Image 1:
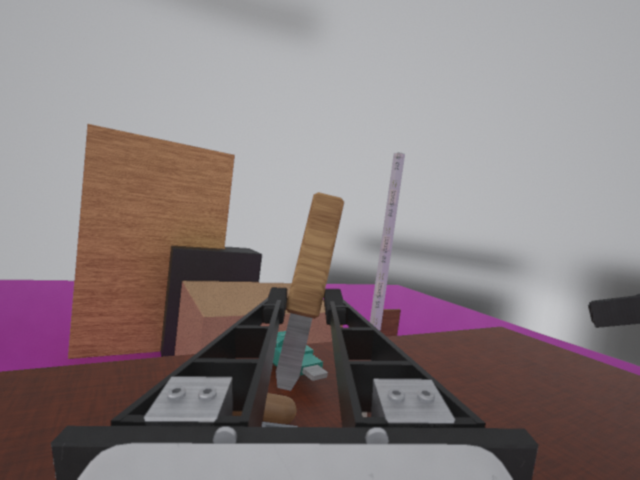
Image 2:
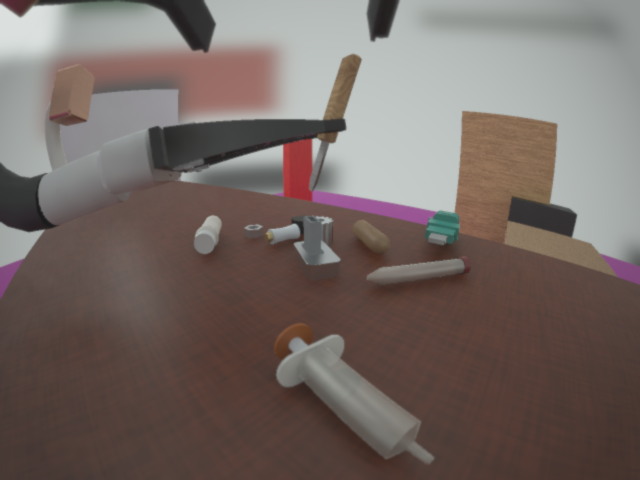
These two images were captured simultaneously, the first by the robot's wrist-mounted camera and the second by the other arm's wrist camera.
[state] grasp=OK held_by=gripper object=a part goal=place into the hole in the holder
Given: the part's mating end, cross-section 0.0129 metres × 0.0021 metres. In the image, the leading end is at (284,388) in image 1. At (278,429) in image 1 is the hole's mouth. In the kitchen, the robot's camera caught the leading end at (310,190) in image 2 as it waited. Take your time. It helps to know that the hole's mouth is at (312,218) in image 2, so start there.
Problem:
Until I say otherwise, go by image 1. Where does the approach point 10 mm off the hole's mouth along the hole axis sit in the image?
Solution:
(281,411)

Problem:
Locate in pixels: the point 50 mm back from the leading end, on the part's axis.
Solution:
(305,298)

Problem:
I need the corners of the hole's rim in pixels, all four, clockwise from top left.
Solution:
(265,424), (293,428), (292,433), (264,430)

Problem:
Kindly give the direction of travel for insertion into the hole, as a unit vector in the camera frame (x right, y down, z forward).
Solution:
[-0.13, 0.99, 0.06]

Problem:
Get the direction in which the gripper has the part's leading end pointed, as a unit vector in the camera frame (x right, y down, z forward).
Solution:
[-0.22, 0.95, -0.20]

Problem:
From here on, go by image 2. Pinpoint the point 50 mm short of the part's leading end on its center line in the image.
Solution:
(329,129)

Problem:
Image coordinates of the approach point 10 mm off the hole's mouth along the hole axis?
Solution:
(312,207)

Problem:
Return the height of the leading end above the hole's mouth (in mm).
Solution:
24 mm

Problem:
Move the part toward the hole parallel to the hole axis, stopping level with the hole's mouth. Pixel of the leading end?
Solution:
(311,219)

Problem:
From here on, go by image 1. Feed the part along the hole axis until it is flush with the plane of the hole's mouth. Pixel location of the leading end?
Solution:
(278,430)

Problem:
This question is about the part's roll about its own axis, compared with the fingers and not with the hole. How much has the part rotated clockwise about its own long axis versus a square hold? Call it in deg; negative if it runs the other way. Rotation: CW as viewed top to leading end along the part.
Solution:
-1.4

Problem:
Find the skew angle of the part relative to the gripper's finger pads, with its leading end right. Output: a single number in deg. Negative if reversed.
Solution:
-11.8

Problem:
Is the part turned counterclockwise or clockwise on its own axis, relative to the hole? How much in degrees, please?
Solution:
Counterclockwise, 1.3°

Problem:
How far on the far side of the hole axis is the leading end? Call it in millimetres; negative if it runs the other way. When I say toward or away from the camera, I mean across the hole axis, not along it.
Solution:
-1

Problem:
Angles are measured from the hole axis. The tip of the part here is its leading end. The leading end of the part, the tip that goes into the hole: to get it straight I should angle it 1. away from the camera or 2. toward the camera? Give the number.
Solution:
1

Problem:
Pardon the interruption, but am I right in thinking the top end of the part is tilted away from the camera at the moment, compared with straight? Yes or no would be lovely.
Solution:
Yes
